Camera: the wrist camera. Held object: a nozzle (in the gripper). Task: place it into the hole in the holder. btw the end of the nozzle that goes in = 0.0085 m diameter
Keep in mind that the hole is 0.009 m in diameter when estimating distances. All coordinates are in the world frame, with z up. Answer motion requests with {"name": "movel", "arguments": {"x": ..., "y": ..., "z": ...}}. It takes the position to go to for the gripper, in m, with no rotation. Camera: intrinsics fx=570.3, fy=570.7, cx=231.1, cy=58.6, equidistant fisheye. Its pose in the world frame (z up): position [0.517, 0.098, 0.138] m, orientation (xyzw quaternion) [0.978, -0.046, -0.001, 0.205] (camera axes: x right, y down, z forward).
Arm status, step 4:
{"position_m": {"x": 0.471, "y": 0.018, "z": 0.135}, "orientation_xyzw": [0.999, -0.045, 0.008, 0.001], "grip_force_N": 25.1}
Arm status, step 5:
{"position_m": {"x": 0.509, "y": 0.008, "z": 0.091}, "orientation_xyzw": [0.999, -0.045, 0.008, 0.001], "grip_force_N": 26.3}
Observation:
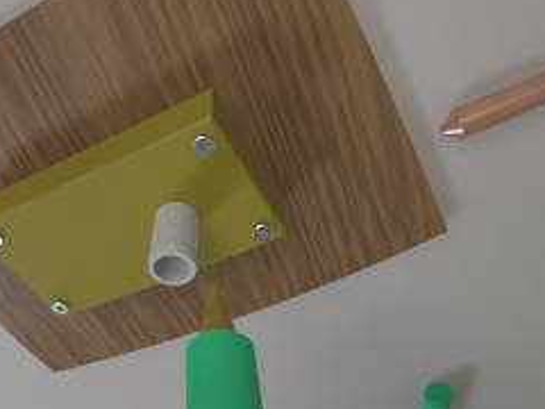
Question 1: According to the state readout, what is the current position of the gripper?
{"x": 0.509, "y": 0.008, "z": 0.091}
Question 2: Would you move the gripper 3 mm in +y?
{"name": "movel", "arguments": {"x": 0.509, "y": 0.011, "z": 0.091}}
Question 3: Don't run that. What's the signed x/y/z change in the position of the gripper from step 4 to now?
{"x": 0.038, "y": -0.010, "z": -0.044}
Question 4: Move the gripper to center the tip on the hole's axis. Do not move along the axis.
{"name": "movel", "arguments": {"x": 0.498, "y": 0.002, "z": 0.091}}
